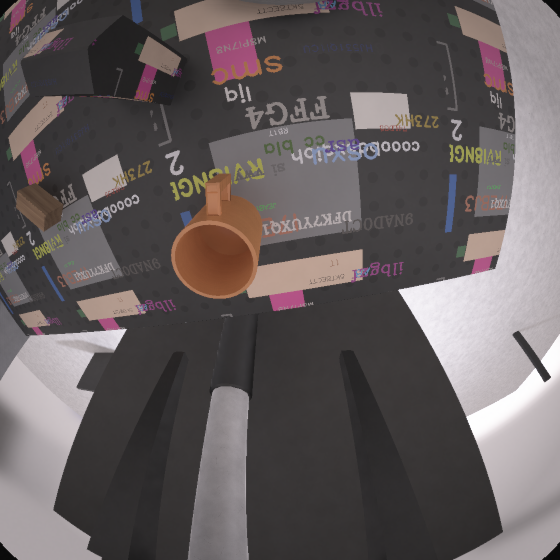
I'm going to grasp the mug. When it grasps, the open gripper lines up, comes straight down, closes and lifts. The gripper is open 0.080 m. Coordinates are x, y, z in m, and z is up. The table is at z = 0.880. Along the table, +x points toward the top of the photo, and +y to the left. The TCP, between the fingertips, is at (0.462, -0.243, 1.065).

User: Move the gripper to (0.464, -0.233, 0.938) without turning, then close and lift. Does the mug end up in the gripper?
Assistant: Yes.
